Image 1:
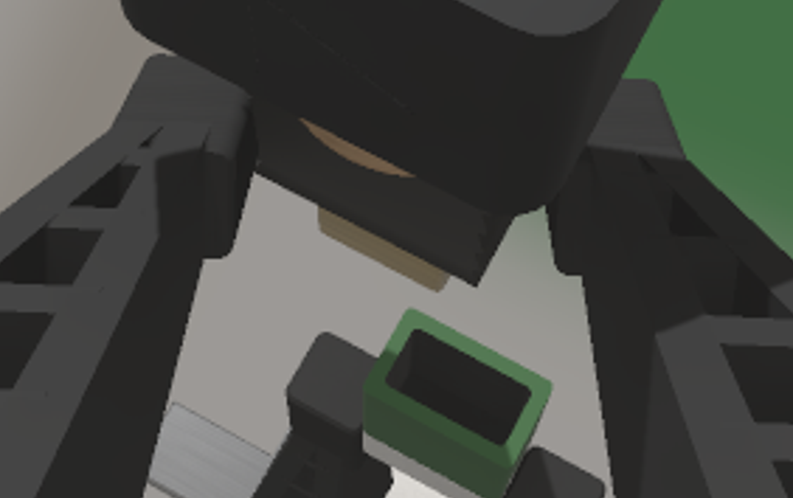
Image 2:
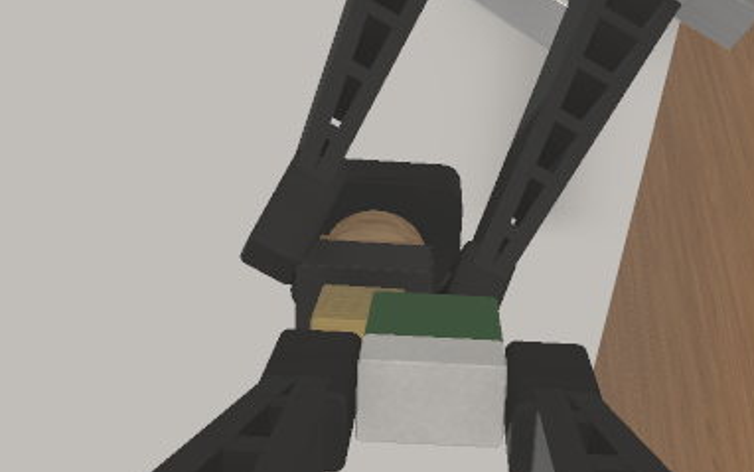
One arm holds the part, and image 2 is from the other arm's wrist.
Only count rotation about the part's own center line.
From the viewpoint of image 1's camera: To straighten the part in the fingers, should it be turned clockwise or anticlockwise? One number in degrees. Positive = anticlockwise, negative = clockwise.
26
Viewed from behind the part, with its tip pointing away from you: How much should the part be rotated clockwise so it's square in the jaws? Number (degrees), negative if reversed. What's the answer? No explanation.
-26
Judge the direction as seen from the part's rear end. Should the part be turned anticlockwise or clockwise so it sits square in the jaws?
Anticlockwise
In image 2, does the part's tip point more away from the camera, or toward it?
Toward
